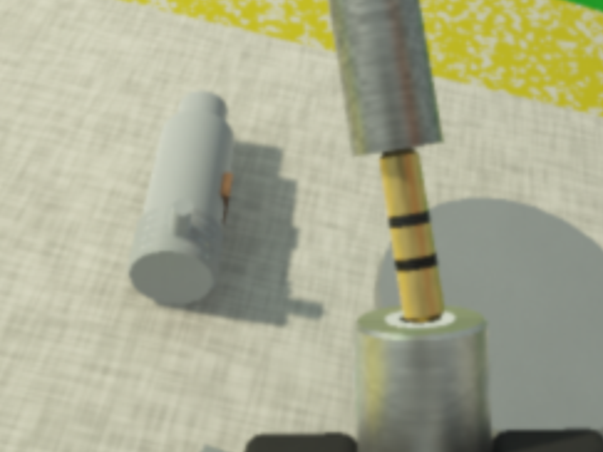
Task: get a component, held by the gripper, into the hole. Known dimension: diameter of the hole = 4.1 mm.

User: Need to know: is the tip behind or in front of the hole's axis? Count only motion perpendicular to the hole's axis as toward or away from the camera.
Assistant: in front
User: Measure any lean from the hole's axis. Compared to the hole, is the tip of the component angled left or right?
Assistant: Right.
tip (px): x=425, y=320
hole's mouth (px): x=420, y=318
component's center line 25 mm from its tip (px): x=377, y=22
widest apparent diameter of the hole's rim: 43 px
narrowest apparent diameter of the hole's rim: 10 px
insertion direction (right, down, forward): [0.03, 1.00, -0.08]
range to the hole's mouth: 10.6 cm
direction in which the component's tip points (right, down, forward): [0.16, 0.97, -0.18]
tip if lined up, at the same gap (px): x=419, y=286
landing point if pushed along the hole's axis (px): x=426, y=358
